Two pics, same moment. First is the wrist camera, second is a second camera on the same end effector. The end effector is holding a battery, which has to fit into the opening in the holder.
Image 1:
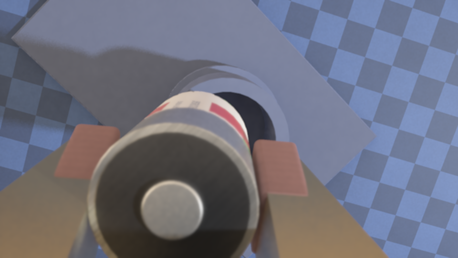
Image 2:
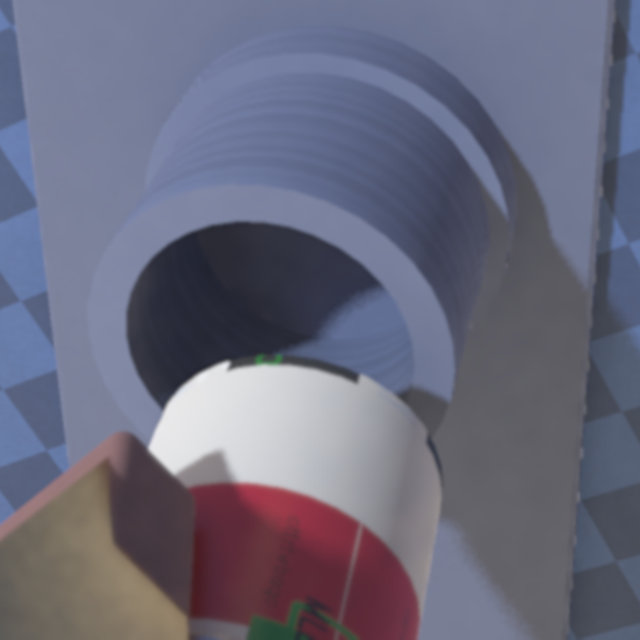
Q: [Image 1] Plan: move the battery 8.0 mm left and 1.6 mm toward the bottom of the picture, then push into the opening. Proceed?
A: Not yet. That move goes the wrong way. Tilt the battery's rear end 4.1° right, pivoting on its tip. Shift the battery 8.0 mm right and 1.6 mm toward the bottom of the picture. Then slide it straight in.
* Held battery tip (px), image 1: [196, 142]
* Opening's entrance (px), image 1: [226, 141]
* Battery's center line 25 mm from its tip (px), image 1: [187, 167]
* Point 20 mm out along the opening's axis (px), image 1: [231, 159]
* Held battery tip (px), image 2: [298, 467]
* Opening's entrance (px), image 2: [268, 349]
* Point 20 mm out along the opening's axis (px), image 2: [206, 489]
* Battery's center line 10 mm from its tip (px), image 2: [276, 547]
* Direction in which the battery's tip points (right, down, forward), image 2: [0.14, -0.54, 0.83]
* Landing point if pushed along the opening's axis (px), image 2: [318, 415]
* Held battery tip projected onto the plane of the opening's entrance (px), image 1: [196, 136]
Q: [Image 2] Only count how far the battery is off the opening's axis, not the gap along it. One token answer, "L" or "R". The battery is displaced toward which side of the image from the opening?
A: R
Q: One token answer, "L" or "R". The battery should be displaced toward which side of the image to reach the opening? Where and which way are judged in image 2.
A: L
